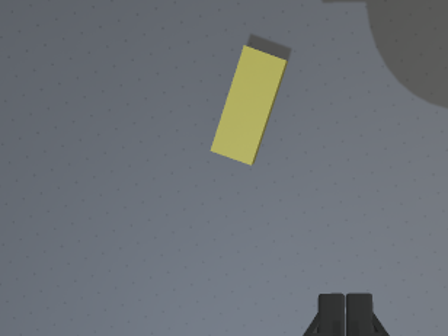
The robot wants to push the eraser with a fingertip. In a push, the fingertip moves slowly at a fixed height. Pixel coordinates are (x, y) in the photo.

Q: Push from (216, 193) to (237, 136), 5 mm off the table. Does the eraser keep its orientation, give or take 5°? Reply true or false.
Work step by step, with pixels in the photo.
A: In the photo, it goes mostly up.
The center of mass is at (249, 106).
The push's line passes through the center of mass.
Pushing up, through the center of mass, slides it with almost no turn.
Answer: true
